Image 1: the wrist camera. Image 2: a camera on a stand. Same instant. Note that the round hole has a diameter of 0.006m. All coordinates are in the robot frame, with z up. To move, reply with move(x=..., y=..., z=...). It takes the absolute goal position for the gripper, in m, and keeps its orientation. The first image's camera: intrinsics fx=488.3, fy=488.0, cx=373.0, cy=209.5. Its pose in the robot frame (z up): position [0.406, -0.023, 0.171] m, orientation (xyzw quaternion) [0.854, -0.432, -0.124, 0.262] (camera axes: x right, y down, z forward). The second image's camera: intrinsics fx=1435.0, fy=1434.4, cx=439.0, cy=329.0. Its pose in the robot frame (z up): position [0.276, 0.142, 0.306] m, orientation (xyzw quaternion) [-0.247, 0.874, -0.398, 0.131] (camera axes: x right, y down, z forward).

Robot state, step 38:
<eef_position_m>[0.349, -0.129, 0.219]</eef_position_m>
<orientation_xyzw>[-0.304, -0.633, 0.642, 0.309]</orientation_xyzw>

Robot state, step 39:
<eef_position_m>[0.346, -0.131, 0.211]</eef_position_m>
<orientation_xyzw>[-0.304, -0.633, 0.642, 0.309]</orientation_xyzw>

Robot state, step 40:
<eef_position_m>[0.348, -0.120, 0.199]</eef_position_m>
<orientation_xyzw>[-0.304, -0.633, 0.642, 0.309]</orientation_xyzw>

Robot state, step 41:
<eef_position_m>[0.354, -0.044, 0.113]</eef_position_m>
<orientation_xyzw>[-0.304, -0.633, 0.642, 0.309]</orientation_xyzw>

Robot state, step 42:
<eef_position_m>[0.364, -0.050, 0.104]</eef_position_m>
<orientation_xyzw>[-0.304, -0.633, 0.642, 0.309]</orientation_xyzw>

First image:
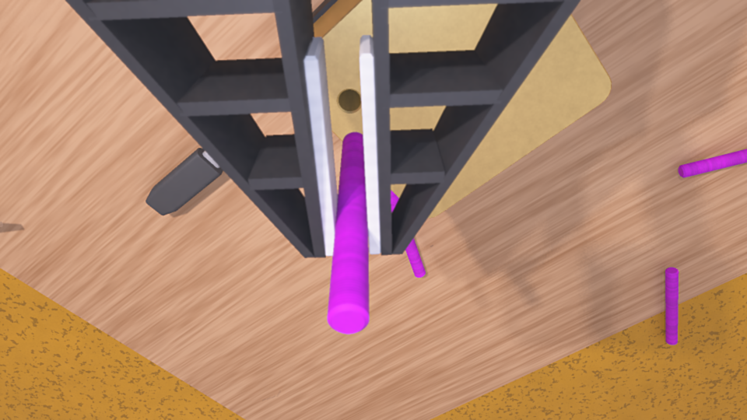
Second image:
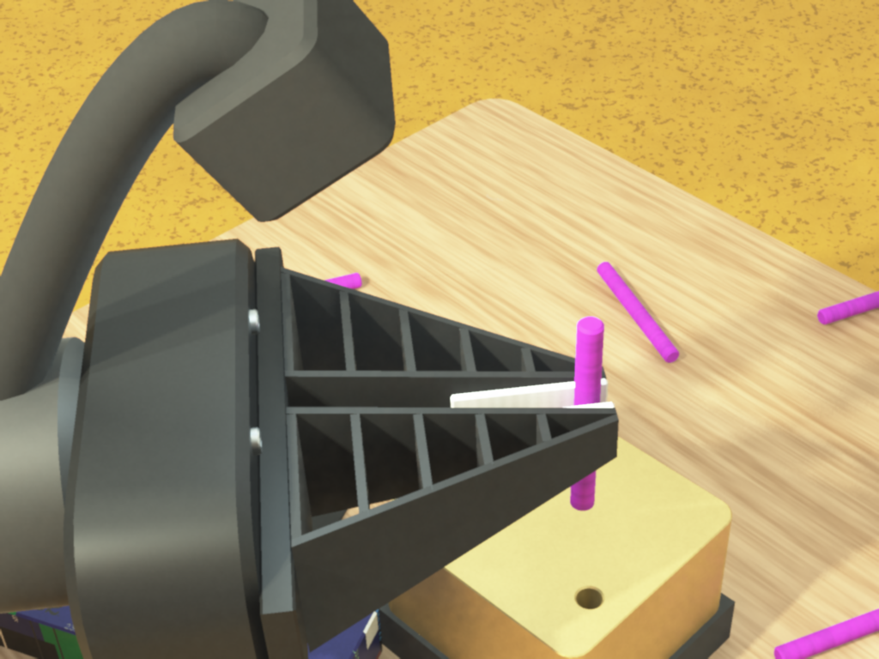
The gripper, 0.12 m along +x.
move(x=0.484, y=-0.050, z=0.104)
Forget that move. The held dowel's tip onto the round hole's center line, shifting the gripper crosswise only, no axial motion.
move(x=0.361, y=-0.050, z=0.104)
